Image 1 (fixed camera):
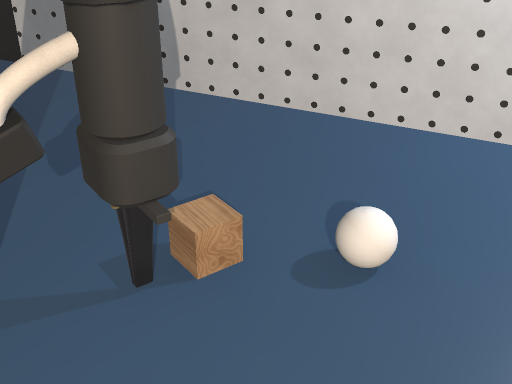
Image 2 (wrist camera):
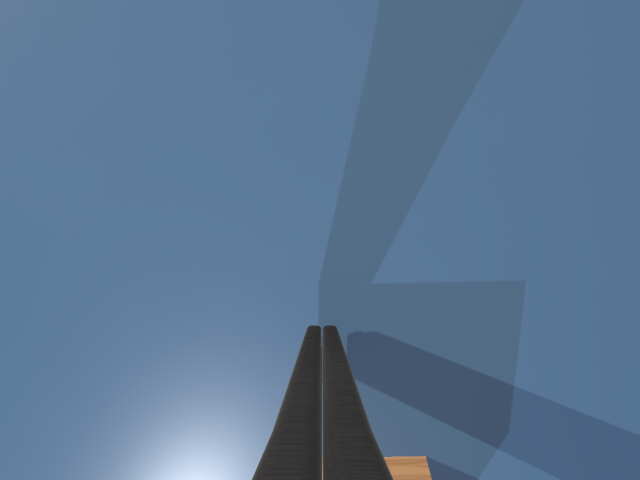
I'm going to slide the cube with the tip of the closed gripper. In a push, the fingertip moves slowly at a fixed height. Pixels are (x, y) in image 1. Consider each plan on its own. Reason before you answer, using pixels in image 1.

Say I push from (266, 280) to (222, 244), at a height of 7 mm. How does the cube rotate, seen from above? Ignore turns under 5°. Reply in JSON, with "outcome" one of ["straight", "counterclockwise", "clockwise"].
Center of mass: (205, 235)
Looking along the push, its line passes 13 mm right of the center of mass.
Pushing on the right turns it counterclockwise.
Answer: {"outcome": "counterclockwise"}

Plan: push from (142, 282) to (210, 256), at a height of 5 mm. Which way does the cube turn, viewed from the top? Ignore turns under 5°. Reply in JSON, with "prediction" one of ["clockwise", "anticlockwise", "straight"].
Center of mass: (205, 235)
Looking along the push, its line passes 8 mm right of the center of mass.
Pushing on the right turns it counterclockwise.
Answer: {"prediction": "anticlockwise"}
